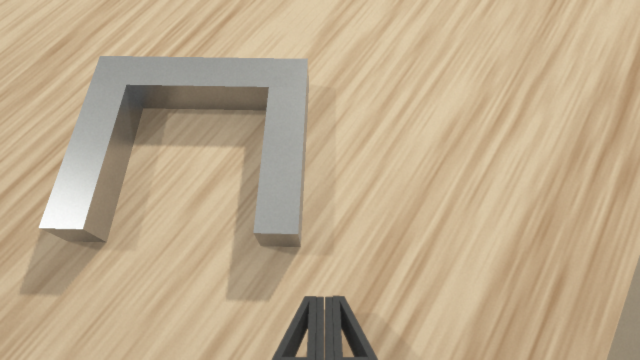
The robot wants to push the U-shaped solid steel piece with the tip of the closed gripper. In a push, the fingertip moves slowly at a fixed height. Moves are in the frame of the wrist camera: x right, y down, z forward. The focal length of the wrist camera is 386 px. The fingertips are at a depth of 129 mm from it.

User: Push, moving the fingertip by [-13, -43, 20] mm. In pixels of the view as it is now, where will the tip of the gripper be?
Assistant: [289, 178]

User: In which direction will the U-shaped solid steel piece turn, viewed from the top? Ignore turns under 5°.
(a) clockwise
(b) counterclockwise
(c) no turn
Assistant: b

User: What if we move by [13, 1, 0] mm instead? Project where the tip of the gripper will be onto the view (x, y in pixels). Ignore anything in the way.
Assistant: [365, 309]
